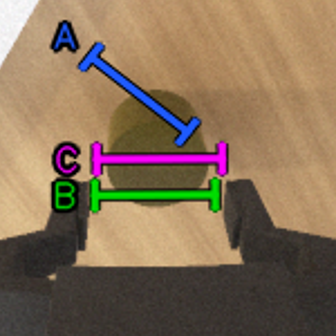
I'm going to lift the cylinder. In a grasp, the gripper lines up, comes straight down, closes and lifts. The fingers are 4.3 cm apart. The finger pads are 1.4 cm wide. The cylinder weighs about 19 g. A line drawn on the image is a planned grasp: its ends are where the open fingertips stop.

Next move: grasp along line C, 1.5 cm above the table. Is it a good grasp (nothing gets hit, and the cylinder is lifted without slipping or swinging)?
Yes
